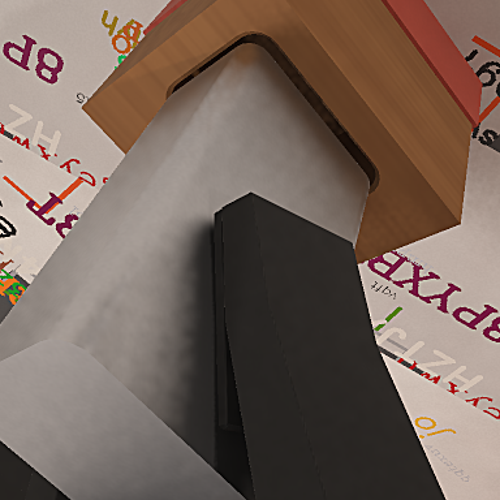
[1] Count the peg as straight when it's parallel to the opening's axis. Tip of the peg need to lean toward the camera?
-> Yes

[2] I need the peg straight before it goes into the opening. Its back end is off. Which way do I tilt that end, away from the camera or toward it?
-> Away from the camera.
